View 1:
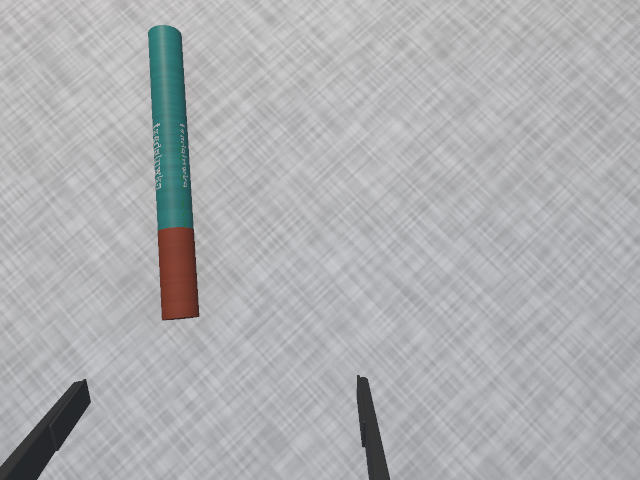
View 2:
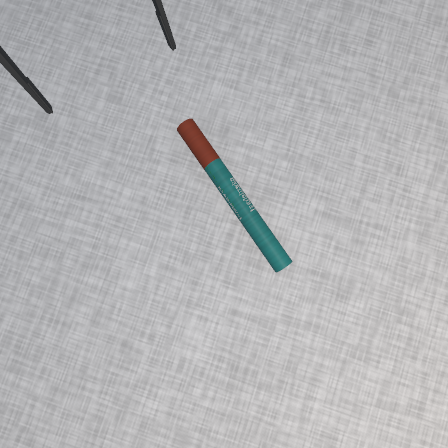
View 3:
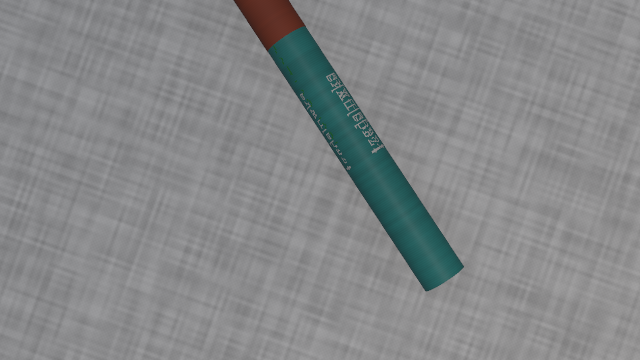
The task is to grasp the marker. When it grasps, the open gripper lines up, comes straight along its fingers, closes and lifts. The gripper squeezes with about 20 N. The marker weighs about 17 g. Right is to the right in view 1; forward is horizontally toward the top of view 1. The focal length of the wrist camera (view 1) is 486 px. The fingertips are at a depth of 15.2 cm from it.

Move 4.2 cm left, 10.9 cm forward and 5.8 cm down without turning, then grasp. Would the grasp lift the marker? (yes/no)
yes

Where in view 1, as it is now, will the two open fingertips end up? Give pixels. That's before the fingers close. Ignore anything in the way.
(78, 134) and (256, 131)

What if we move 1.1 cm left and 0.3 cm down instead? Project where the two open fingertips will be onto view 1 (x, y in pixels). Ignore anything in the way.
(57, 389) and (320, 385)

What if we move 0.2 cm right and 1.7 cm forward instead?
(100, 335) and (362, 331)
